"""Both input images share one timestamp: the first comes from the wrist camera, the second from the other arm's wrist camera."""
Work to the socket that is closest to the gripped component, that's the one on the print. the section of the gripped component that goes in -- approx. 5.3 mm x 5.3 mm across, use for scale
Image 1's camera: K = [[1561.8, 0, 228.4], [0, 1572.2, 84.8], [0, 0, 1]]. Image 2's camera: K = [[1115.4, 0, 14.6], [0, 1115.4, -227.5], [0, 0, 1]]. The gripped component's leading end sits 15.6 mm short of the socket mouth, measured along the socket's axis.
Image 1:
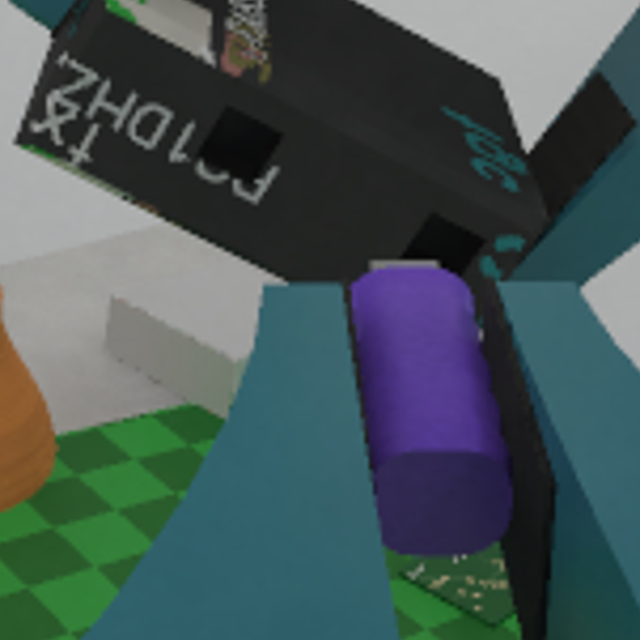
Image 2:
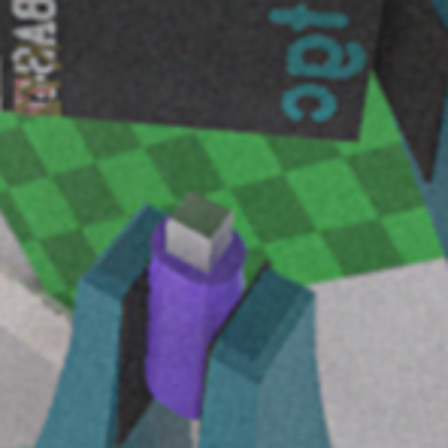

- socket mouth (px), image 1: [442, 250]
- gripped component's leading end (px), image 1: [402, 286]
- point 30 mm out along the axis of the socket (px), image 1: [482, 444]
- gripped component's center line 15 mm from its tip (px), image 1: [420, 391]
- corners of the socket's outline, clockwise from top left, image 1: [431, 211], [486, 240], [452, 289], [397, 261]
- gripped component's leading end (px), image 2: [200, 214]
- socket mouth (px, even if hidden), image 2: [275, 97]
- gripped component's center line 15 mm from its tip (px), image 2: [193, 308]
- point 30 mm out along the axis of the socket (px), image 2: [251, 296]
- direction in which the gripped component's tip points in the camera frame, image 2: [-0.02, -0.90, -0.43]
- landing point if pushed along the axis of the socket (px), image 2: [210, 105]
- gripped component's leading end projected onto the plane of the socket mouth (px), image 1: [389, 200]
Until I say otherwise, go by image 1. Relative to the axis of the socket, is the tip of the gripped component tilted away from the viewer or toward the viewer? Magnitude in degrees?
0°
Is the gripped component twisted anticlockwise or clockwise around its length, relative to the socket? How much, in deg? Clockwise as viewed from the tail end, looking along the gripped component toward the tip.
30° anticlockwise
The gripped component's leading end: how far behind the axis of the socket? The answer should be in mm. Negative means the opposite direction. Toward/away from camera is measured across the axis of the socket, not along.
-6.0
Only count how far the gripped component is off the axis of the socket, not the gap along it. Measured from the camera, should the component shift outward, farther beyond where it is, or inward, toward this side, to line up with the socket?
Outward
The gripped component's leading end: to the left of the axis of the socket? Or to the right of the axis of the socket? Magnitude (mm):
3.9 mm left
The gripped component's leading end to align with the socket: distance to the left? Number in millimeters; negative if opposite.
-3.9
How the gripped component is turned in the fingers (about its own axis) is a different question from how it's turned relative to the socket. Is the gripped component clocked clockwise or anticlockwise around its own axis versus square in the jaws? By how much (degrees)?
0°
